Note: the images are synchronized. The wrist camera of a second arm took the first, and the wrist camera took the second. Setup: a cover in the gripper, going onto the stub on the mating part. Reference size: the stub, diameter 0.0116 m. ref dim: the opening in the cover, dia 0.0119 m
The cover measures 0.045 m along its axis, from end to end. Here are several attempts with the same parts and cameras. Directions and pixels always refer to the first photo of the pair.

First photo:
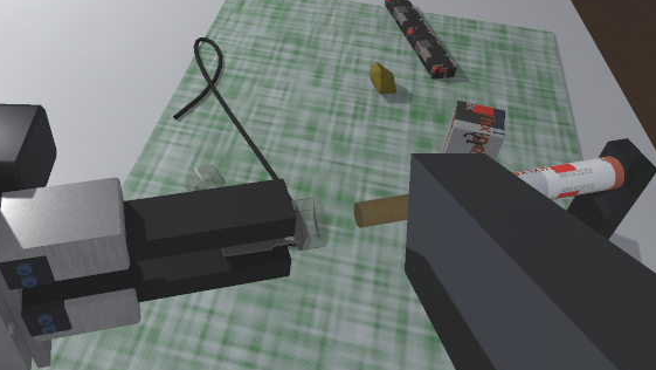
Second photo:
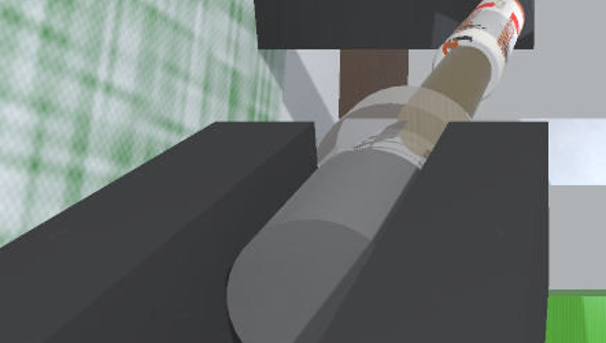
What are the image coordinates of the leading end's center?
(320, 221)
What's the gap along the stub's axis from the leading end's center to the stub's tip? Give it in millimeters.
17.9 mm

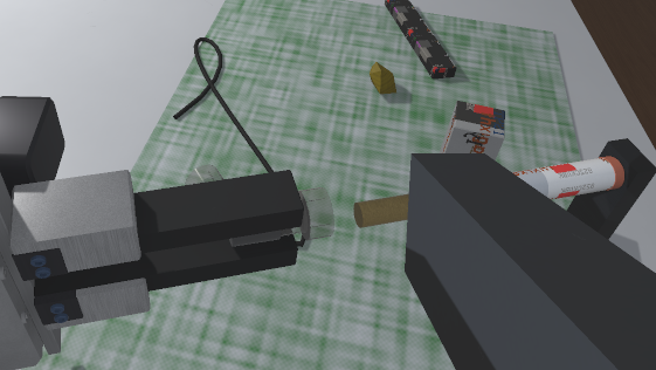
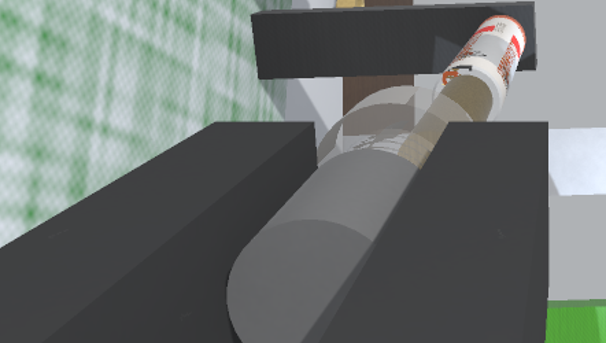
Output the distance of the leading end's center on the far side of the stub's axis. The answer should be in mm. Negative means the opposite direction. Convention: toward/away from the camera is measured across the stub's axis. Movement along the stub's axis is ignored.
3.4
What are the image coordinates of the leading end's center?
(326, 211)
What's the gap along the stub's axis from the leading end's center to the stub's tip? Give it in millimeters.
13.4 mm

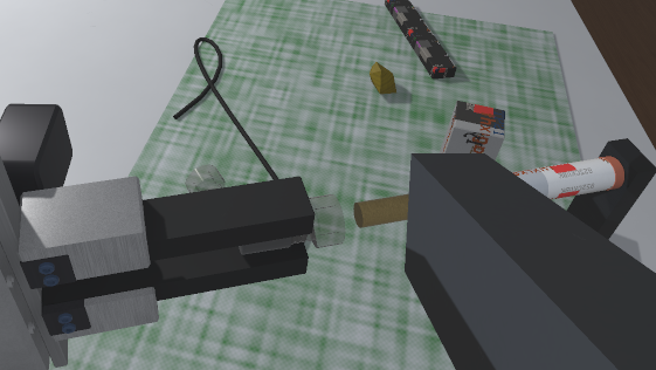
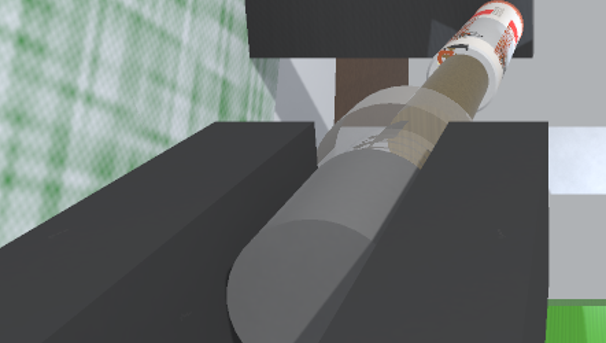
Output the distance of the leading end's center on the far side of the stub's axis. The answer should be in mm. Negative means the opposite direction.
0.0
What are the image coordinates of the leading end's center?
(336, 218)
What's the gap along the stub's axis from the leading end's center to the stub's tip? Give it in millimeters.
10.2 mm
